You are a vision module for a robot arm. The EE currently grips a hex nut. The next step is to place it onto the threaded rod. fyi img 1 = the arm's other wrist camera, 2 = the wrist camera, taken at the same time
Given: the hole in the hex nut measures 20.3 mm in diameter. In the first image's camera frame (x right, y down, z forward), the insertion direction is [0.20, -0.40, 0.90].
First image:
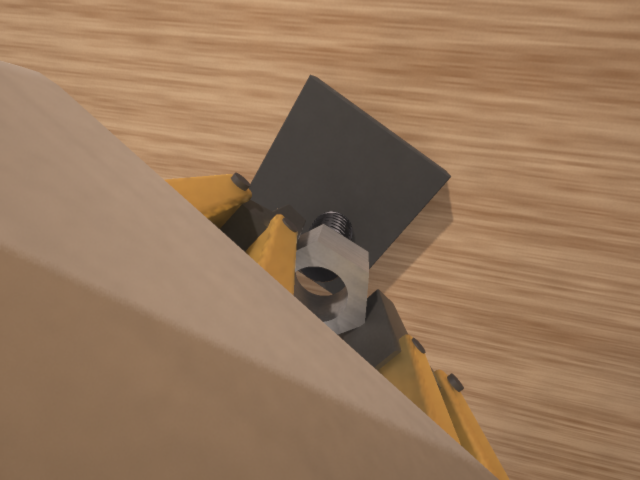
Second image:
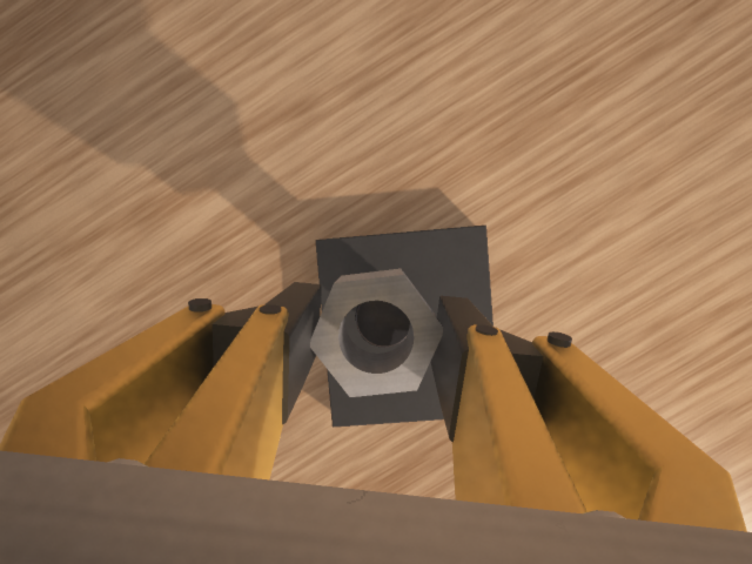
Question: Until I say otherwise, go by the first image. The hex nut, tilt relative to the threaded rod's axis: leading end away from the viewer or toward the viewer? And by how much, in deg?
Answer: 4 degrees away

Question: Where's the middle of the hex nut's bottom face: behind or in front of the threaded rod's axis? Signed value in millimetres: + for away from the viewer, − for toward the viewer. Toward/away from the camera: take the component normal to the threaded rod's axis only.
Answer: +0.5

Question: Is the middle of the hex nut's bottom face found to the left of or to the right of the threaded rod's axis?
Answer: right

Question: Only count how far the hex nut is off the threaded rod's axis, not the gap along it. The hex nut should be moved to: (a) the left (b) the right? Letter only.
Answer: a

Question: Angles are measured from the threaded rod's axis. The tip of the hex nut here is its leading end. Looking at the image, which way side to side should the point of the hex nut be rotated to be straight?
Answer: Right

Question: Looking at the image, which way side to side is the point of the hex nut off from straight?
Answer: Left
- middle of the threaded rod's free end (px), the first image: [319, 261]
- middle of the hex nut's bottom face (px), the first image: [322, 271]
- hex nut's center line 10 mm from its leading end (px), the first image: [318, 284]
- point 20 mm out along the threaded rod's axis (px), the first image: [308, 289]
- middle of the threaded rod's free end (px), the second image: [384, 318]
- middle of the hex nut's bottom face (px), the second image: [377, 322]
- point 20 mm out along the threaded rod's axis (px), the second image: [385, 330]
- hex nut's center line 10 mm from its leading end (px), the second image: [376, 330]
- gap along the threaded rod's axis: 5.4 mm
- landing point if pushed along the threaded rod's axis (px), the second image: [377, 319]
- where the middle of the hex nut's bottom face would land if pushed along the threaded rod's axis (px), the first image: [324, 264]
